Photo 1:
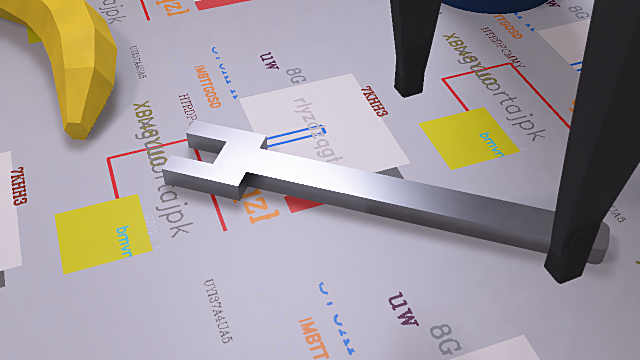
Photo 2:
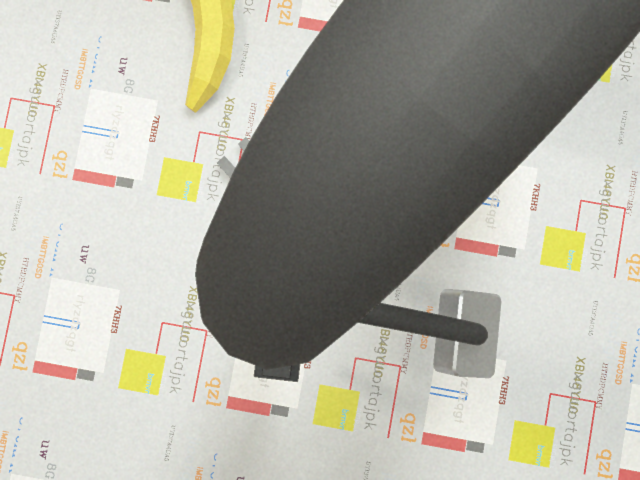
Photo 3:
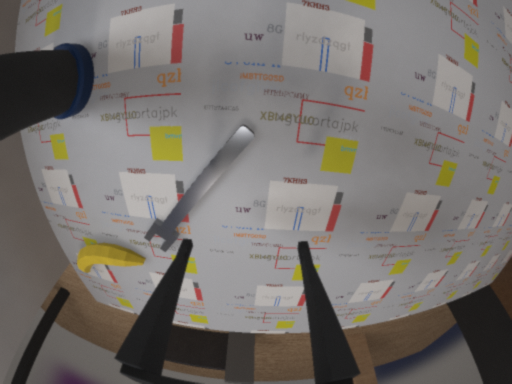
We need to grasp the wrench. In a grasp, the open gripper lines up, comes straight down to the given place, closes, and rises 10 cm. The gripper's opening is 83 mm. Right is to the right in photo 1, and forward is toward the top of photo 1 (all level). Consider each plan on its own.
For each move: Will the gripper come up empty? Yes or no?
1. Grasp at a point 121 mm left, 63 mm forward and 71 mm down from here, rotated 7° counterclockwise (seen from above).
Yes
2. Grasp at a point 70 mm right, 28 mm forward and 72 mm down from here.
Yes
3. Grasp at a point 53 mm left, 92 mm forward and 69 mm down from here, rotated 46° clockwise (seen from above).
No
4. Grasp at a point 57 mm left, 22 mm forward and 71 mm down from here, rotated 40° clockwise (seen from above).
Yes
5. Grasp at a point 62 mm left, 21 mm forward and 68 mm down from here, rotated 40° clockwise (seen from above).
Yes
